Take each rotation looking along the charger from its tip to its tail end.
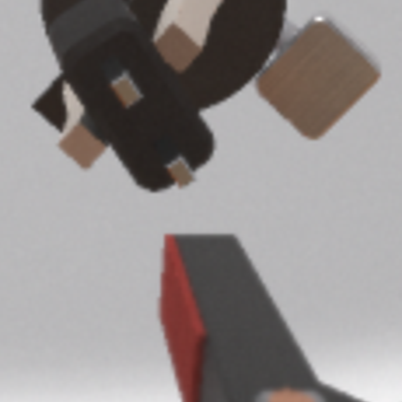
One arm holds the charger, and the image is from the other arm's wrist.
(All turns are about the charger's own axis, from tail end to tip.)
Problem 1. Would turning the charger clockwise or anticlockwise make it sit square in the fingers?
anticlockwise
